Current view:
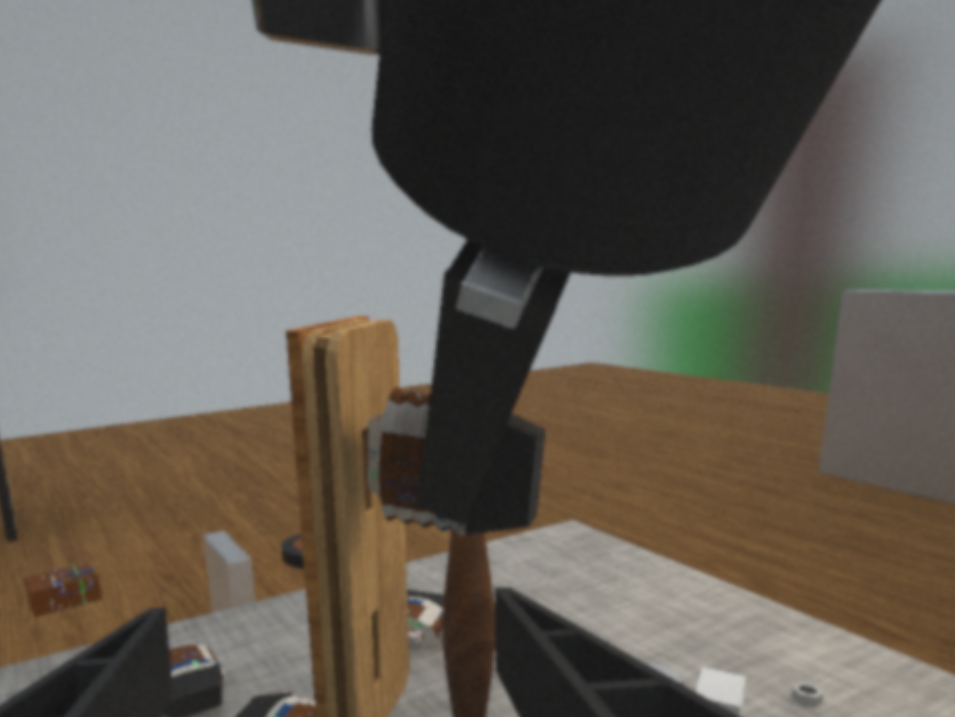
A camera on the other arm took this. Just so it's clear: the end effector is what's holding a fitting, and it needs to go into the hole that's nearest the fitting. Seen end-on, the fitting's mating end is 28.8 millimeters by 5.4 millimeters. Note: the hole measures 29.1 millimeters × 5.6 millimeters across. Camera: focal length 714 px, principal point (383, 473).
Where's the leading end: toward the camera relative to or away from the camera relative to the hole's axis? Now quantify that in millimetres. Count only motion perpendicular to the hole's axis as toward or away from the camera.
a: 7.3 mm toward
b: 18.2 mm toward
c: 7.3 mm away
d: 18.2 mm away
a
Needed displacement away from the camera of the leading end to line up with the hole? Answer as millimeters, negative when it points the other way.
7.3
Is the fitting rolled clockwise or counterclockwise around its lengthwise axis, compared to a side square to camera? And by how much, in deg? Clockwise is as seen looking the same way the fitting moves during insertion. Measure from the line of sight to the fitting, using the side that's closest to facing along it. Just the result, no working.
counterclockwise, 18°
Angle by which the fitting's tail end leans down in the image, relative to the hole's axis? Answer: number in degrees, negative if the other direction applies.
5
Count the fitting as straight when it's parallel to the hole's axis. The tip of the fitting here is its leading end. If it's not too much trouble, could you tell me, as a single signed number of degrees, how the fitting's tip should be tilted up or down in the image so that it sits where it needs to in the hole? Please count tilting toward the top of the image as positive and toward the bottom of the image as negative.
-5°
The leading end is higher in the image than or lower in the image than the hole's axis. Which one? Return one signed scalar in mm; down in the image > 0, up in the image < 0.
-6.4
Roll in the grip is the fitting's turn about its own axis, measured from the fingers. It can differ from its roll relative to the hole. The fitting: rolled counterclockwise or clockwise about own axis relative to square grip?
clockwise
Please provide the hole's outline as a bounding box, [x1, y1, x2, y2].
[362, 427, 372, 513]
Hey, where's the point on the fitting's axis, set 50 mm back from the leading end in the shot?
(519, 475)
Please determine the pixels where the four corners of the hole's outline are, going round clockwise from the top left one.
(362, 431), (368, 427), (372, 508), (366, 513)
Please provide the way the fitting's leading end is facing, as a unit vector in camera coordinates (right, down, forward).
[-0.91, -0.15, 0.39]
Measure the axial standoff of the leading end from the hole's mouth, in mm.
3.8 mm
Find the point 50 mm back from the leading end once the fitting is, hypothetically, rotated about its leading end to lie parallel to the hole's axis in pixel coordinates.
(522, 460)
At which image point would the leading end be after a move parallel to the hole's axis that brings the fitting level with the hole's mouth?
(360, 451)
